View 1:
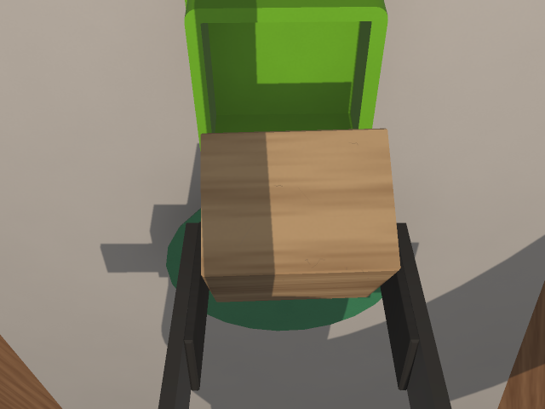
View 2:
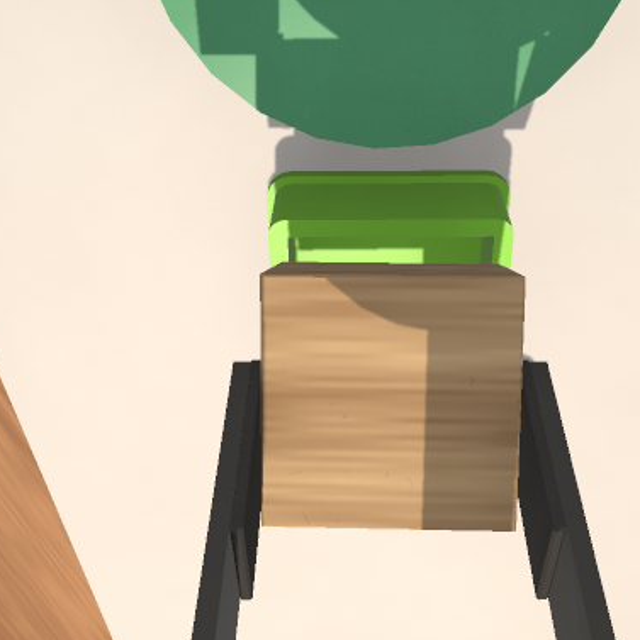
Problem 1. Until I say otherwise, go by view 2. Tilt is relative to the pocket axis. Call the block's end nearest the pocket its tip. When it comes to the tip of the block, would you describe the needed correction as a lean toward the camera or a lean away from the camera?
Toward
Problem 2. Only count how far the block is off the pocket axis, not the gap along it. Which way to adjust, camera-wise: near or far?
Far.
